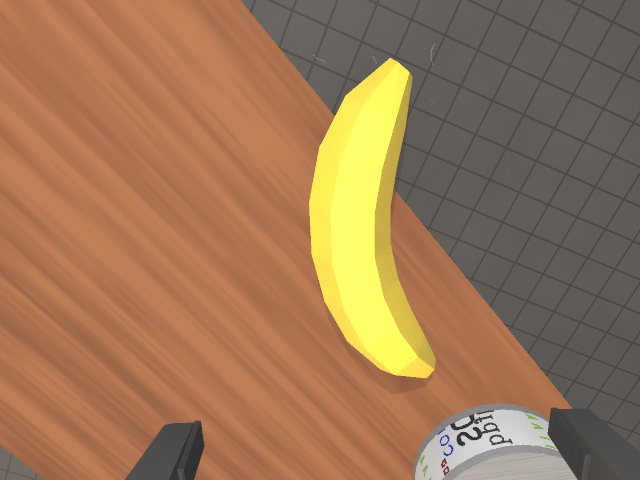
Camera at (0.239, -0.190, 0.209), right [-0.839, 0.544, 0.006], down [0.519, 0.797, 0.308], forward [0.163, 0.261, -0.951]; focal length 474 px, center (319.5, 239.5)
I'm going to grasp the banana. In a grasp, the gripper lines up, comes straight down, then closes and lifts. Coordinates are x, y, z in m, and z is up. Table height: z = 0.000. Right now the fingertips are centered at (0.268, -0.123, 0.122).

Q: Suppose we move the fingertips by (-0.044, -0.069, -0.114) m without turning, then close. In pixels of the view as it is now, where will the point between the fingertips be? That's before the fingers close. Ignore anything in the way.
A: (347, 60)

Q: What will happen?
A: A finger catches its edge, and pushes it aside.

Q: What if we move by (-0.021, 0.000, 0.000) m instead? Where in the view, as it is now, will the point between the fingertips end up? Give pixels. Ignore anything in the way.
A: (460, 381)

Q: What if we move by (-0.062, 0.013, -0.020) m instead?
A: (606, 295)

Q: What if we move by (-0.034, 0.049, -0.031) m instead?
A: (543, 418)

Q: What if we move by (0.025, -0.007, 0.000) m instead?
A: (263, 455)
